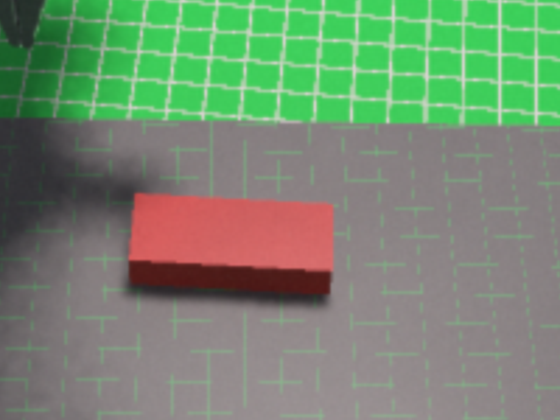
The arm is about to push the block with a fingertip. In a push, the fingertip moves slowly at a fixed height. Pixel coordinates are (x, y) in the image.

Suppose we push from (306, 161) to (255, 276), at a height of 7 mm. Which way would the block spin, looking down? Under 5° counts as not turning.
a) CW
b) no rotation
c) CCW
a
